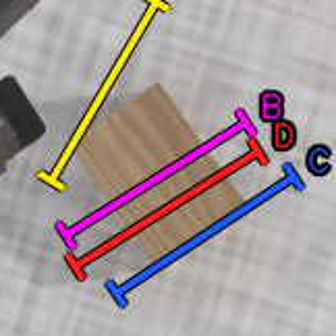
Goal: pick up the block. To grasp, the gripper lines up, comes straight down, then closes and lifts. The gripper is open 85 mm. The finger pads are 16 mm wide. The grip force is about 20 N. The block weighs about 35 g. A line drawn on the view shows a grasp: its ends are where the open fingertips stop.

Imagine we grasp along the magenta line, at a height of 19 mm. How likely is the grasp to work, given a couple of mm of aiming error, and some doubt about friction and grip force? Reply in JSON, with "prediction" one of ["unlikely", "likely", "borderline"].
{"prediction": "likely"}
